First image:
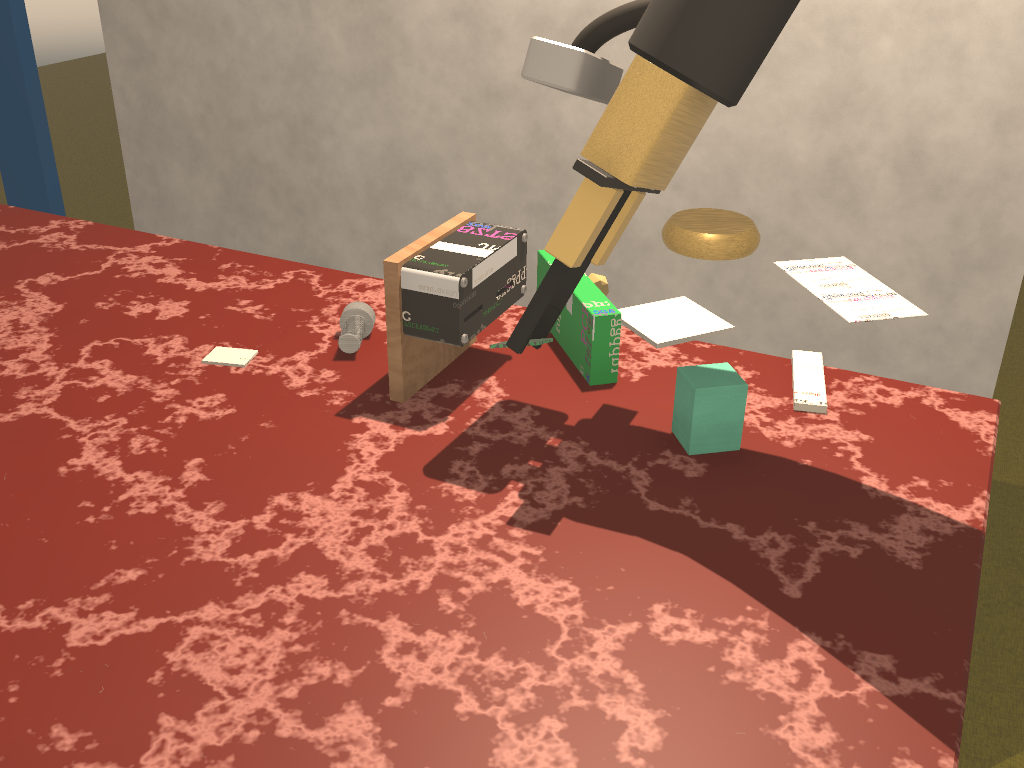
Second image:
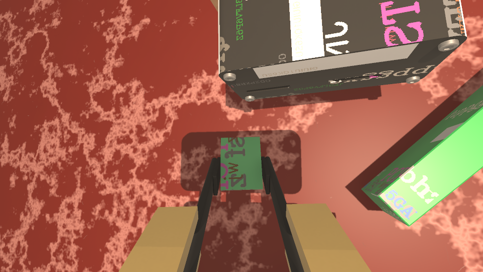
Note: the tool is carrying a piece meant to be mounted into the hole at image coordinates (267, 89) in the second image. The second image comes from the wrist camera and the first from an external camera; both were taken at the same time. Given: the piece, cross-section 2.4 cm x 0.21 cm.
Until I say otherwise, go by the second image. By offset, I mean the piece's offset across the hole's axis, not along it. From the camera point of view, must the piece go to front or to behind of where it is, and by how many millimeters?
To front, 12.1 mm

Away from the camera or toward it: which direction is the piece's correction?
Toward the camera.

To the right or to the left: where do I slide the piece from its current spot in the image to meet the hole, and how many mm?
To the right, 17.2 mm

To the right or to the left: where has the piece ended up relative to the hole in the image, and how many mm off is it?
To the left, 17.2 mm

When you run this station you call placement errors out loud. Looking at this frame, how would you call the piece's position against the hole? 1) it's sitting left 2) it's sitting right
1

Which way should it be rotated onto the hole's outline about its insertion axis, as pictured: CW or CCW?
CCW

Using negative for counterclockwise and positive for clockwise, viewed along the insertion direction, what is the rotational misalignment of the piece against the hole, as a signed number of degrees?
+17°

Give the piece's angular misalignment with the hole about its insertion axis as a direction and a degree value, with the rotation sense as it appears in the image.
clockwise 17 deg

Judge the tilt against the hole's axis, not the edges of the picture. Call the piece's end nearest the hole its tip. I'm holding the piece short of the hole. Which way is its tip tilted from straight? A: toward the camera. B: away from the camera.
B
